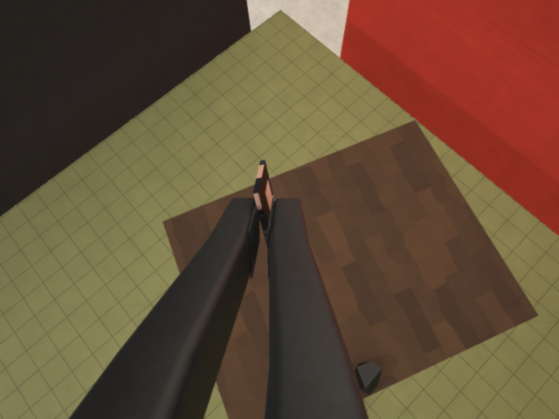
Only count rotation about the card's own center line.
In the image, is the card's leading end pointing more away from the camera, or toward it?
Away
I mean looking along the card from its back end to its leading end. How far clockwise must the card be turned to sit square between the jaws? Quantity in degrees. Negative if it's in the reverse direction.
11
